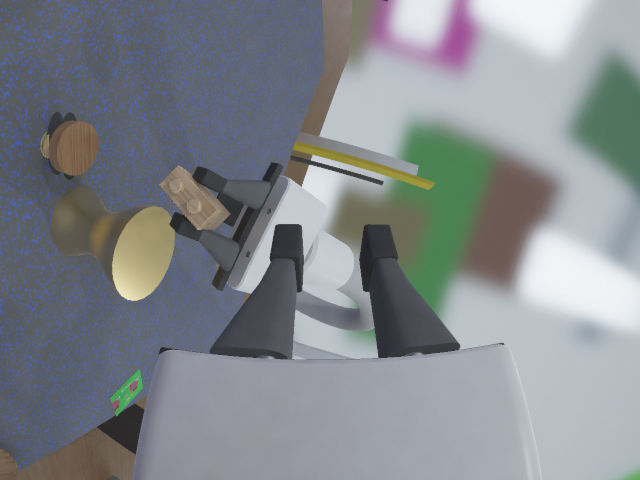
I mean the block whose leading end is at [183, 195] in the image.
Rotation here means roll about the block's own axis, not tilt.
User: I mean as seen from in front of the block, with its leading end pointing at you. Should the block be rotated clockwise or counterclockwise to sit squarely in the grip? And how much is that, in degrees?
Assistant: Counterclockwise, 20°
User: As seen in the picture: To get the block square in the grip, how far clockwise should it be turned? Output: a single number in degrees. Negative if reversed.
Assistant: -20
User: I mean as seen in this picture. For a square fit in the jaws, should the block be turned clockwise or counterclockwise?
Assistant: Counterclockwise
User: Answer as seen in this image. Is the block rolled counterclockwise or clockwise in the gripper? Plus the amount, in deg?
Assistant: Clockwise, 20°
